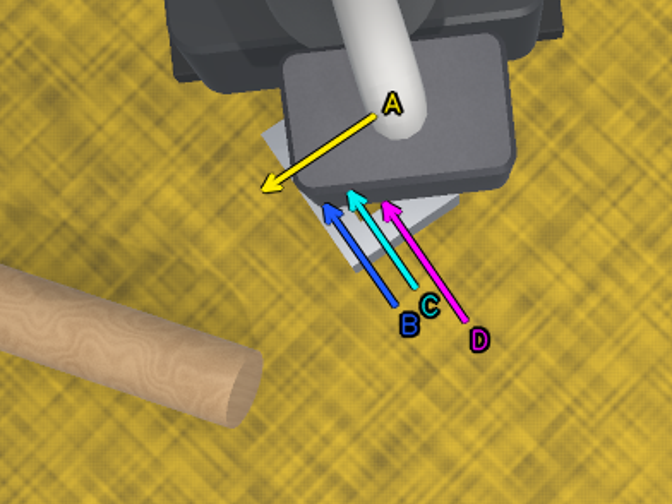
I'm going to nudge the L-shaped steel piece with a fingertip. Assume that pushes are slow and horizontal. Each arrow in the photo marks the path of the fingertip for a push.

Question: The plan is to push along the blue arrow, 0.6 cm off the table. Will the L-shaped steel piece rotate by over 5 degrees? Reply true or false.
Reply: true
